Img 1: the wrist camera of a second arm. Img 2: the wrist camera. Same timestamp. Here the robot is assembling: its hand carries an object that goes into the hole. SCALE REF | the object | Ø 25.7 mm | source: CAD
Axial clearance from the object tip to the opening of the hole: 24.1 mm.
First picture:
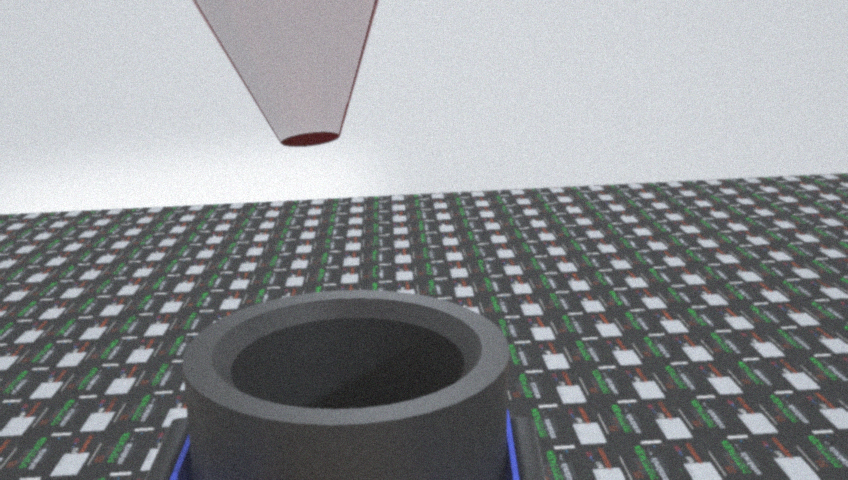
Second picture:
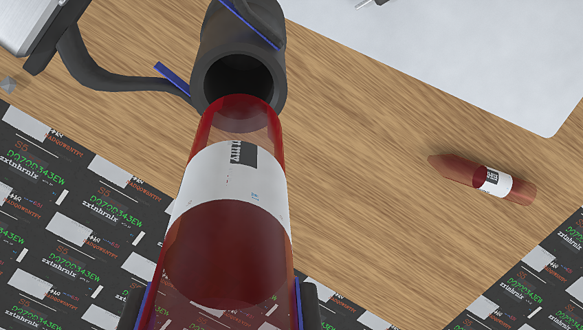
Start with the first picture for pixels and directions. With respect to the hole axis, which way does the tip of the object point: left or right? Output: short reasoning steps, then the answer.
Tip at (310, 139)
10 mm back along its center line: (297, 45)
If it were straight, that would be at (306, 44)
The difference has a component of 9.3 px left
At about 9.7 px/mm, that's 9.3 / 9.7 = 1.0 mm
Its rear end leans asin(1.0 / 10) = 6° that way, so its tip points right
So: right
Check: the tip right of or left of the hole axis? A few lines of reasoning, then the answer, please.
Tip at (310, 139), hole at (348, 345)
Gap along the axis ≈ 24.1 mm
Pushed straight in, it lands at (318, 344)
Its miss has a component of 30.1 px left
Scale that way ≈ 8.69 px/mm
Offset = 30.1 / 8.69 = 3.5 mm
So: left
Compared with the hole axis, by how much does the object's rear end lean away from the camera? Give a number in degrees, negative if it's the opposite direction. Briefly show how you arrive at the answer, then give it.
If it were straight, the object would be seen about 80° from end-on
It's seen about 77° from end-on
Its rear end leans 80 - 77 = 3° toward the camera, so its tip points away from the camera
So: -3
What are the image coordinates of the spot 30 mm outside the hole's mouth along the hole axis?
(341, 83)
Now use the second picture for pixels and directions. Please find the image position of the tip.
(242, 110)
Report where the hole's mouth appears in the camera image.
(238, 89)
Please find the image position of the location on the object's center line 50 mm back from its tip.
(236, 169)
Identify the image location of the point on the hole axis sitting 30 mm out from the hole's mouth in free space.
(235, 124)
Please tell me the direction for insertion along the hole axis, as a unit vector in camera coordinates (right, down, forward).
[-0.04, -0.50, 0.86]
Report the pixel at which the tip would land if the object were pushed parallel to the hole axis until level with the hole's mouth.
(244, 83)
